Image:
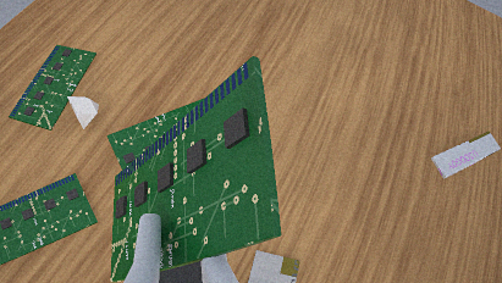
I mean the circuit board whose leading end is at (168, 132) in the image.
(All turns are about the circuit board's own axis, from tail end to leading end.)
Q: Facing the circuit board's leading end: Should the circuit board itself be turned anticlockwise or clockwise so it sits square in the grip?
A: Clockwise

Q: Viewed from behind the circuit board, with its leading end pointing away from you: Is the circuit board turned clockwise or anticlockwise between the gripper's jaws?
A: Clockwise

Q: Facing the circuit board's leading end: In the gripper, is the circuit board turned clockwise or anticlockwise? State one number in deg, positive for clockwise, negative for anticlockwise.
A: -29
